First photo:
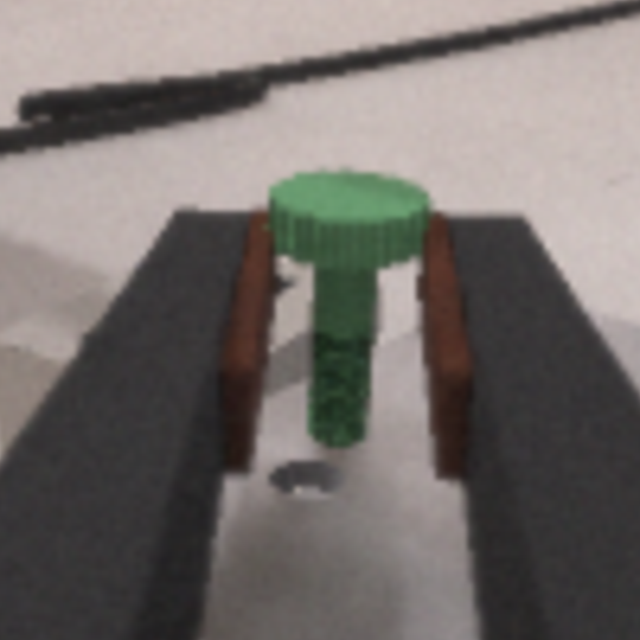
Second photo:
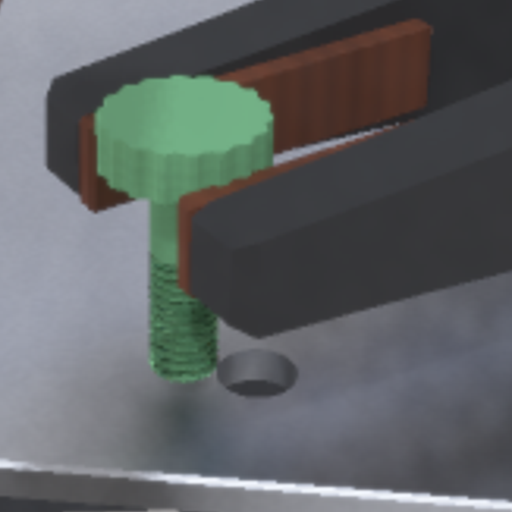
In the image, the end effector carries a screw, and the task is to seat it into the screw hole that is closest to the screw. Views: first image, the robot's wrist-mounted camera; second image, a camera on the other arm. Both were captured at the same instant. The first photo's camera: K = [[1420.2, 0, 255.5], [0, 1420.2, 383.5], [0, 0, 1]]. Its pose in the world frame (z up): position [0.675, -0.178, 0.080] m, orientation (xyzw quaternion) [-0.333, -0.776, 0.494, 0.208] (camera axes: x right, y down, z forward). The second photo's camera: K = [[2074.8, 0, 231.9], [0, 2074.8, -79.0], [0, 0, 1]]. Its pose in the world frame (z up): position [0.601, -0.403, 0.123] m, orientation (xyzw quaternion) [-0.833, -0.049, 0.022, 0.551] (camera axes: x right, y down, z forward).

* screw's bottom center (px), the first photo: [337, 434]
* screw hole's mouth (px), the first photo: [307, 478]
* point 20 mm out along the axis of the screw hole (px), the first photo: [310, 274]
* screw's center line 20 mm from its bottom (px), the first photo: [347, 235]
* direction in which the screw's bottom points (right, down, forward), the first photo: [-0.02, 0.90, 0.44]
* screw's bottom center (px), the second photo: [183, 364]
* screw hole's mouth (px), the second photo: [257, 373]
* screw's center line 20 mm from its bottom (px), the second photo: [184, 155]
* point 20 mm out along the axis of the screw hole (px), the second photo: [262, 170]
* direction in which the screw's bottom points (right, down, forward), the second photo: [-0.01, 0.93, 0.37]
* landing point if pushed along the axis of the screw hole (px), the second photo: [183, 379]
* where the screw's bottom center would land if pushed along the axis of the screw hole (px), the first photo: [337, 448]
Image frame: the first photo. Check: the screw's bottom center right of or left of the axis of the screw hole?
right
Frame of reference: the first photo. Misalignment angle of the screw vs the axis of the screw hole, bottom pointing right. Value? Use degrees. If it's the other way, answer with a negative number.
-1.5
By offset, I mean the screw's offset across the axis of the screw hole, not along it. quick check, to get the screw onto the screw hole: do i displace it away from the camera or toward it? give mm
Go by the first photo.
toward the camera, 6 mm
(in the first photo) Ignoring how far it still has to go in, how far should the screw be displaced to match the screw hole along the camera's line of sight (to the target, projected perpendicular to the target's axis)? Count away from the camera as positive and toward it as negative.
-6 mm
